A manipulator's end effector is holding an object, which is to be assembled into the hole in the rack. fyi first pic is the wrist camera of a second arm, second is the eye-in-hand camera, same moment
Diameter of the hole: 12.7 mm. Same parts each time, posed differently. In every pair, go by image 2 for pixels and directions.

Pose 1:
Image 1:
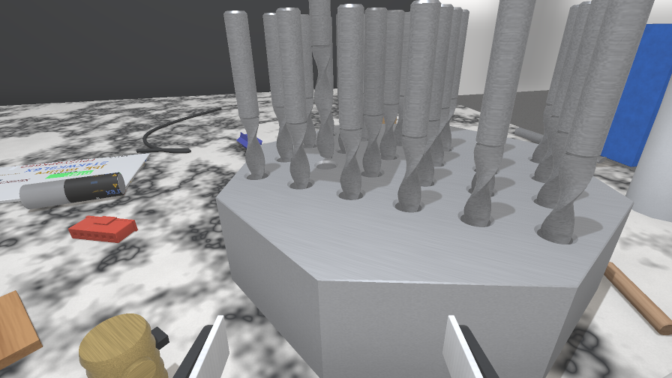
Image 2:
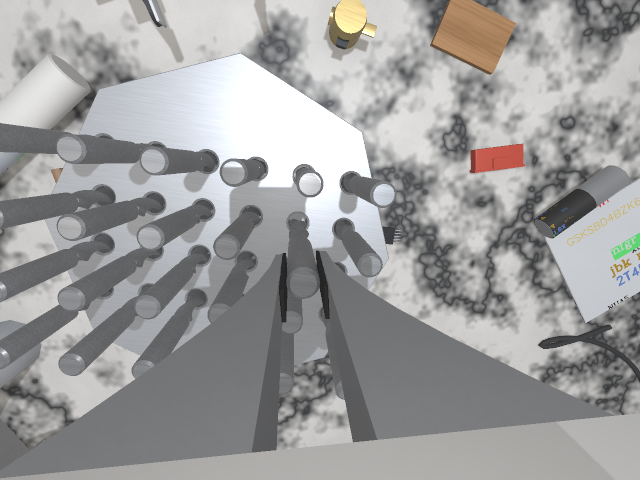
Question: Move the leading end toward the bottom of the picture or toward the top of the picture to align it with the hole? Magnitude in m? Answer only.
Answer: up, 0.0002 m
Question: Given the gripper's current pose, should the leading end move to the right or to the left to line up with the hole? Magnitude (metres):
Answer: 0.0000 m
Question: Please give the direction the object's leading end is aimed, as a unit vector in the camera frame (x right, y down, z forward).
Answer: [-0.07, -0.22, 0.97]

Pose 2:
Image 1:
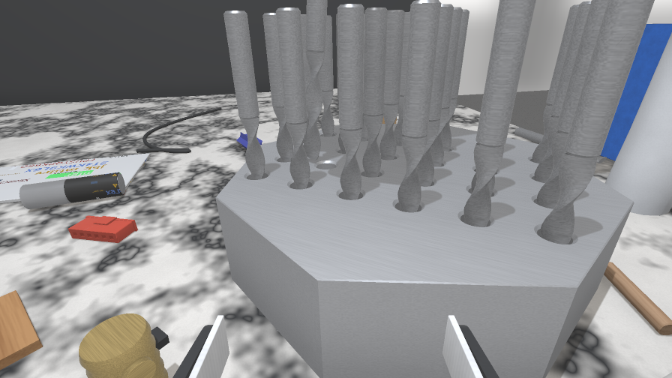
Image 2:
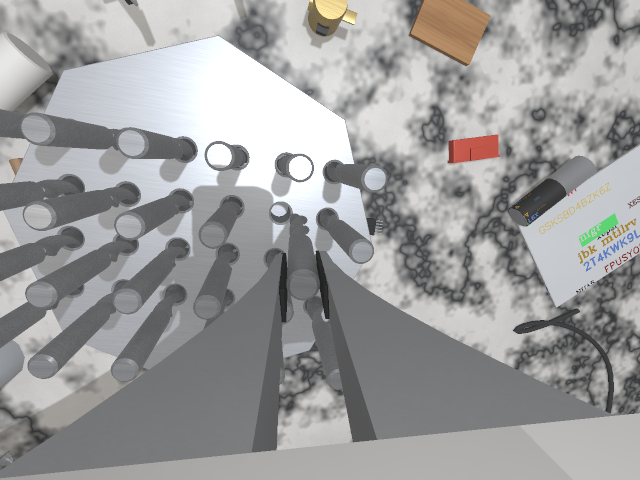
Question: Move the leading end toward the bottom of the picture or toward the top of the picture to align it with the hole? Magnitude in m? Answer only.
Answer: up, 0.0034 m
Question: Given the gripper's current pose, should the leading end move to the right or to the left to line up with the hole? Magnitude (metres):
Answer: left, 0.0110 m
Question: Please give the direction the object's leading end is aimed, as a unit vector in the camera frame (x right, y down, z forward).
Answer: [-0.07, -0.26, 0.96]

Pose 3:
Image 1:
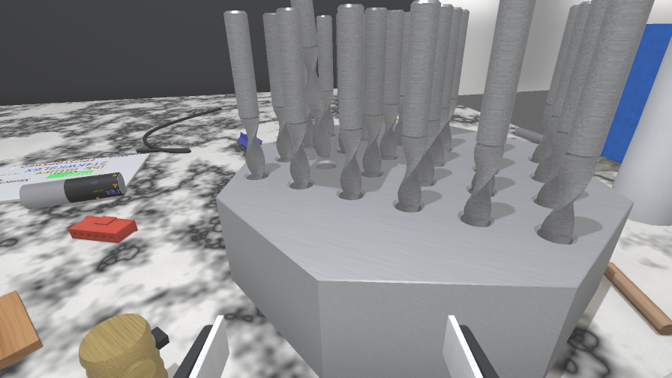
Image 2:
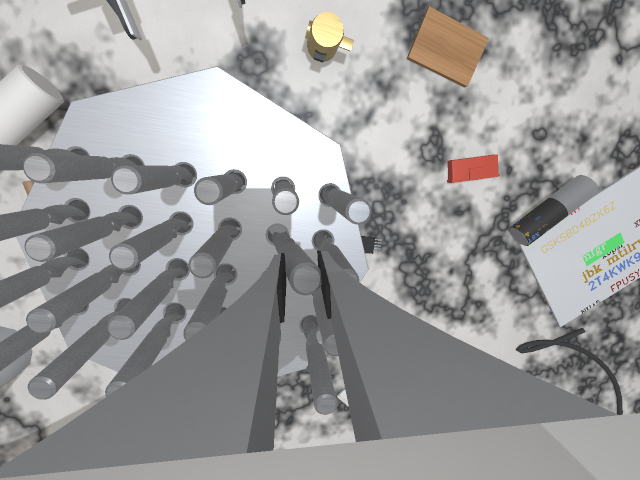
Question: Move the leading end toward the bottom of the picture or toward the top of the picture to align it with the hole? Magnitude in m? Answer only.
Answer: up, 0.0007 m
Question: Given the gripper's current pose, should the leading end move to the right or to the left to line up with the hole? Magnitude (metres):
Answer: left, 0.0020 m
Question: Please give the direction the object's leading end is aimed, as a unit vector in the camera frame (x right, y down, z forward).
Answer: [-0.18, -0.14, 0.97]

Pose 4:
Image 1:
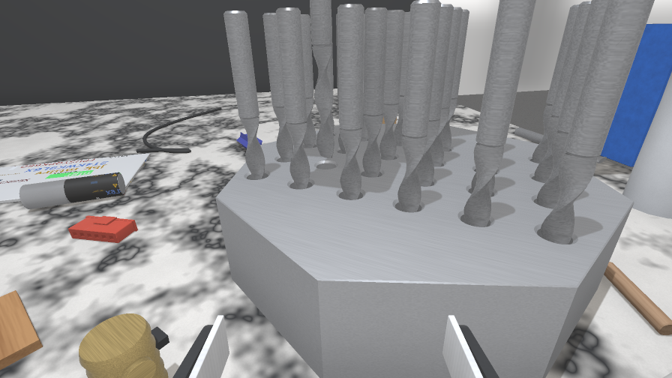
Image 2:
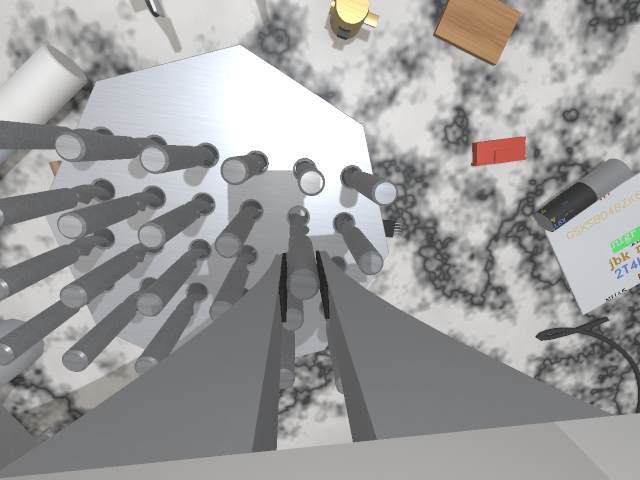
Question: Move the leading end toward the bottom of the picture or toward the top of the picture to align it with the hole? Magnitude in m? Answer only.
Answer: 0.0000 m
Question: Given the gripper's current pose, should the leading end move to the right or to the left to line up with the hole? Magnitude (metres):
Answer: 0.0000 m
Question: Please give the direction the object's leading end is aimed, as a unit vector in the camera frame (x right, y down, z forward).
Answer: [-0.07, -0.26, 0.96]

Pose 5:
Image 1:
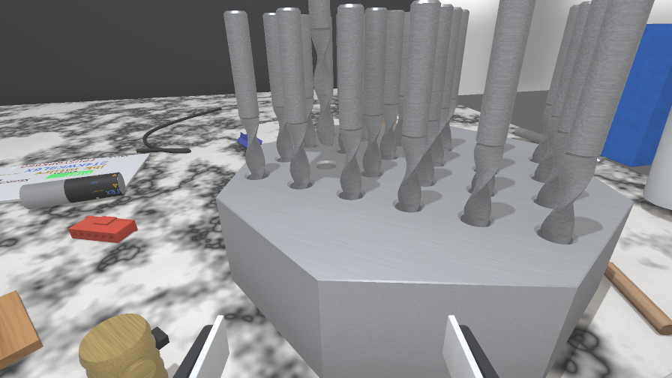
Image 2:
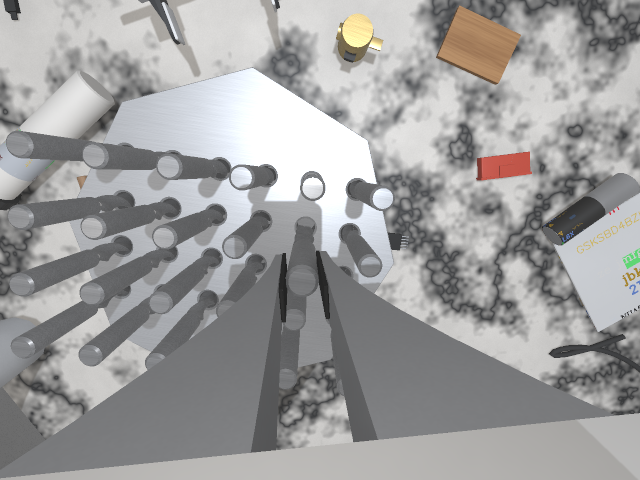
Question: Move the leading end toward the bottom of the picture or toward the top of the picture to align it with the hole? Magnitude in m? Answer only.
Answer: 0.0000 m
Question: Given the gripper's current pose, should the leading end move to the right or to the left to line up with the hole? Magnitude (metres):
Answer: right, 0.0004 m
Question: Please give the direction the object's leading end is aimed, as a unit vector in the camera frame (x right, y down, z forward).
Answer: [-0.03, -0.18, 0.98]
